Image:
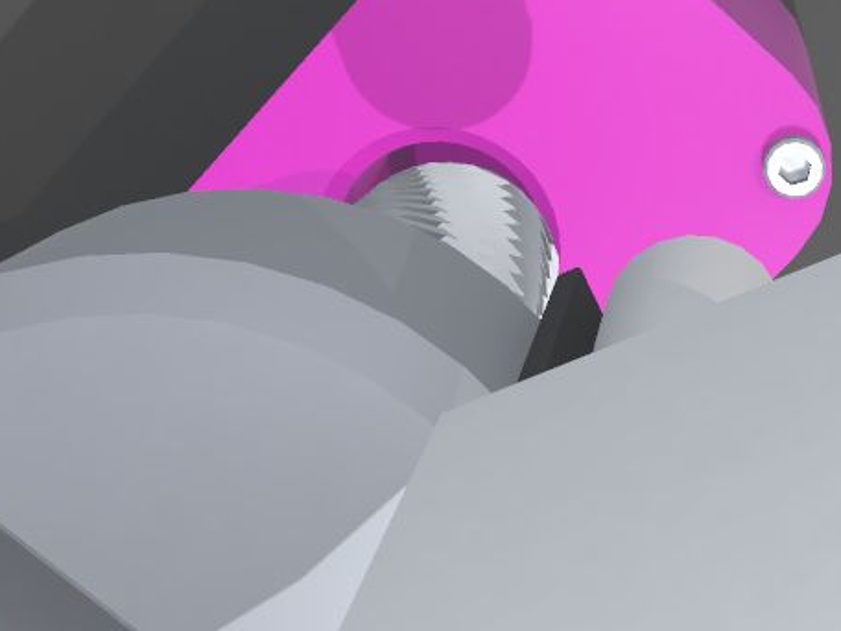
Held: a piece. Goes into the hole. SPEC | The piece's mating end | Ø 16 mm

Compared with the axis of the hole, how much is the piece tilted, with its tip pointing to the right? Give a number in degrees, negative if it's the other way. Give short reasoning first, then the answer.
Tip at [449, 266]
50 mm back along its center line: [266, 543]
If it were straight, that would be at [240, 607]
The difference has a component of 29.8 px to the right
At about 24.34 px/mm, that's 29.8 / 24.34 = 1.2 mm
Its back end leans asin(1.2 / 50) = 1° that way, so its tip points to the left
Final answer: -1

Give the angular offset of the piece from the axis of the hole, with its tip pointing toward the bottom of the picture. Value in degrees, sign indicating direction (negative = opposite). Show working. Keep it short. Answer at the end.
Tip at [449, 266]
50 mm back along its center line: [266, 543]
If it were straight, that would be at [240, 607]
The difference has a component of 62.5 px toward the top of the picture
At about 22.17 px/mm, that's 62.5 / 22.17 = 2.8 mm
Its back end leans asin(2.8 / 50) = 3° that way, so its tip points toward the bottom of the picture
Final answer: 3

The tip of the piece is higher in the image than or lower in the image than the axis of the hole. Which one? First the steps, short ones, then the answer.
Tip at [449, 266], hole at [437, 247]
Gap along the axis ≈ 20.0 mm
Pushed straight in, it lands at [491, 198]
Its miss has a component of 48.5 px toward the top of the picture
Scale that way ≈ 11.52 px/mm
Offset = 48.5 / 11.52 = 4.2 mm
Final answer: higher

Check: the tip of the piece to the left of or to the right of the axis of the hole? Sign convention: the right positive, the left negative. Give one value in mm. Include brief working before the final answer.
Tip at [449, 266], hole at [437, 247]
Gap along the axis ≈ 20.0 mm
Pushed straight in, it lands at [491, 198]
Its miss has a component of 56.7 px to the right
Scale that way ≈ 11.98 px/mm
Offset = 56.7 / 11.98 = 4.7 mm
Final answer: 4.7

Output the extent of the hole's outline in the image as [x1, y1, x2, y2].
[332, 146, 541, 345]

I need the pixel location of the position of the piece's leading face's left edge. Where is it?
[347, 267]

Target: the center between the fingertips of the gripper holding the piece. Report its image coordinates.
[282, 525]

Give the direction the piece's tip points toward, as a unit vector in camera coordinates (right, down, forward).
[-0.06, -0.17, 0.98]
